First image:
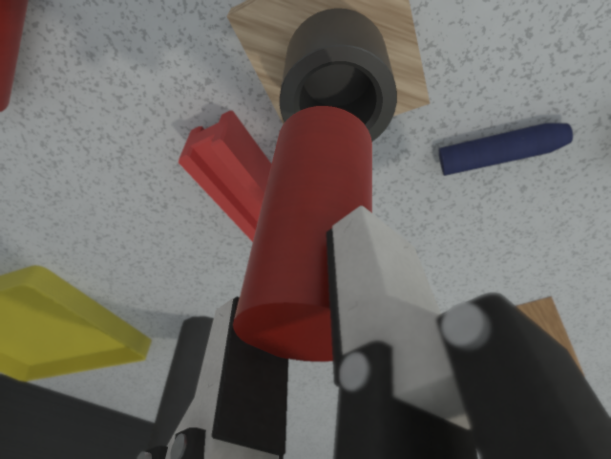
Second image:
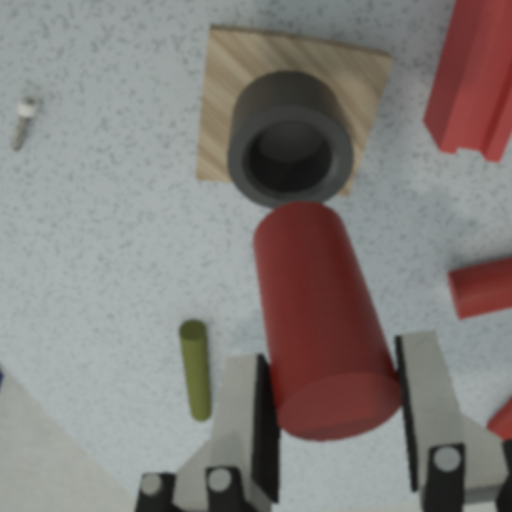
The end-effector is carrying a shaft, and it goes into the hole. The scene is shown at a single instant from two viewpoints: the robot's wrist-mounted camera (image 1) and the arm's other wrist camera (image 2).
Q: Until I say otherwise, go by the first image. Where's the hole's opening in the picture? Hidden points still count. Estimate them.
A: (337, 105)

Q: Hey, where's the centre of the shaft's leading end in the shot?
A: (324, 147)

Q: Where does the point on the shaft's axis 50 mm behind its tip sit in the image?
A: (306, 295)

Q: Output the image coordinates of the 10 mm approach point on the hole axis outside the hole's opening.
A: (338, 120)

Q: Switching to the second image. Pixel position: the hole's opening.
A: (290, 162)

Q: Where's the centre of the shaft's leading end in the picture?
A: (299, 240)

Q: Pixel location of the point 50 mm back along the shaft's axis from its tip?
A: (333, 376)

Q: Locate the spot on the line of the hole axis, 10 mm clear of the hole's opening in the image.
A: (291, 177)

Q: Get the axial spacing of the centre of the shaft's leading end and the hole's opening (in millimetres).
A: 34 mm

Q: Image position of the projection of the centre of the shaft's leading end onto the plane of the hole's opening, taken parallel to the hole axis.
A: (294, 179)

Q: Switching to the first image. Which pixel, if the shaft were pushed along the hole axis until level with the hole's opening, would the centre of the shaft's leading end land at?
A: (324, 92)

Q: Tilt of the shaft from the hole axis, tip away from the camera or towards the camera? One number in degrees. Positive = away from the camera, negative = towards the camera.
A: -4

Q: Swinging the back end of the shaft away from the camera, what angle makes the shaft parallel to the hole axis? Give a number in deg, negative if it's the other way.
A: -4

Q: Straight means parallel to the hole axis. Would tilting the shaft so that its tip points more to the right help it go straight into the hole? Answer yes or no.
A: no

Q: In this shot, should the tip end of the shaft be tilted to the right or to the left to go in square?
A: It should be tilted to the left.

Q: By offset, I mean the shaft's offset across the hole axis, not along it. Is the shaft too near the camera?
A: Yes
